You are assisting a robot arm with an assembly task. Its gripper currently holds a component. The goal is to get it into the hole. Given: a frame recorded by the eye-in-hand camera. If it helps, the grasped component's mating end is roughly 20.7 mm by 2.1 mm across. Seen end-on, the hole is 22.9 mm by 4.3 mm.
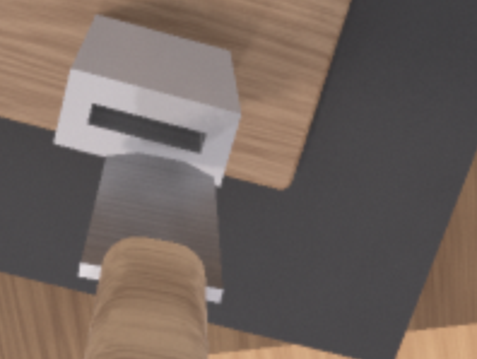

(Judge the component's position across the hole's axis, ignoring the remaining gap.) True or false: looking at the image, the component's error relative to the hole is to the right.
True
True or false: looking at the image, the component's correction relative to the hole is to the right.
False
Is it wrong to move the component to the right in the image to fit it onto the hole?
Yes
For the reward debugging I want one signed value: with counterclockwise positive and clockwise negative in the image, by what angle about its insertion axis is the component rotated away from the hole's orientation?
4°
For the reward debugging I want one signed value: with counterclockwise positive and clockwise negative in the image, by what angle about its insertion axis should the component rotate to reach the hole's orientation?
-4°
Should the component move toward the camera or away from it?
toward
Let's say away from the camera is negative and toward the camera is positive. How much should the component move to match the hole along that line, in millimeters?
+5.2 mm
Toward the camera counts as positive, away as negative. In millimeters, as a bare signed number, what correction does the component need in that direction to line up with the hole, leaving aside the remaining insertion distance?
5.2
